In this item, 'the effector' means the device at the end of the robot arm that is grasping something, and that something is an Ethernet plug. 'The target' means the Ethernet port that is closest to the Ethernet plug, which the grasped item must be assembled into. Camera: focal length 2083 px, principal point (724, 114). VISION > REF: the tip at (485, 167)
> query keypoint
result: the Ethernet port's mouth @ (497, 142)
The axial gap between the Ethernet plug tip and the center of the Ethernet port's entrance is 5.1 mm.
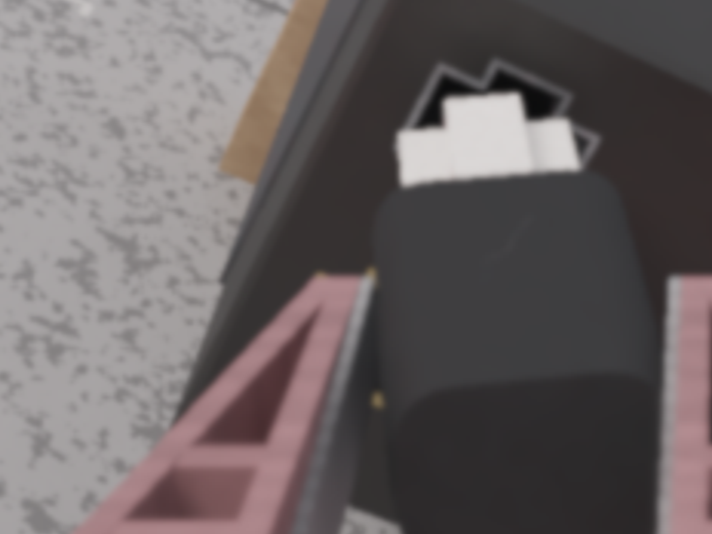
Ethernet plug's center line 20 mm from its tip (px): (507, 309)
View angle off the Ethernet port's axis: 30.0°
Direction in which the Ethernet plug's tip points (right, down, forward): [-0.17, -0.41, 0.89]
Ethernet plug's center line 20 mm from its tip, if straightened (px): (453, 329)
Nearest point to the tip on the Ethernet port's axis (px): (490, 178)
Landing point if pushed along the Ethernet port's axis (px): (492, 132)
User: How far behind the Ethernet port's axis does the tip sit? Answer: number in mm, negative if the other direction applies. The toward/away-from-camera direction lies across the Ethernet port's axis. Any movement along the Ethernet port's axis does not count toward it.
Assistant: -1
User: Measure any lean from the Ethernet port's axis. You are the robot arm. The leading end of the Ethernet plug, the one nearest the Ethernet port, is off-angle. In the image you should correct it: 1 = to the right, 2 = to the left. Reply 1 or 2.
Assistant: 1
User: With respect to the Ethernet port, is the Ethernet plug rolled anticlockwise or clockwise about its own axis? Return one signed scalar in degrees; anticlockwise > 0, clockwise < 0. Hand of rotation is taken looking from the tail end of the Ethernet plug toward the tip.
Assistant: +28.2
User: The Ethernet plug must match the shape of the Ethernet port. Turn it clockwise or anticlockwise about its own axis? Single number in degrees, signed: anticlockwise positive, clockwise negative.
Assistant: -28.2
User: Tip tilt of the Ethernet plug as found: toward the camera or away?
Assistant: As found, the tip is tilted 5.9° away from the camera.
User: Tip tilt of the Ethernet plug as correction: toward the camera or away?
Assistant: As correction, the tip should be tilted 5.9° toward the camera.
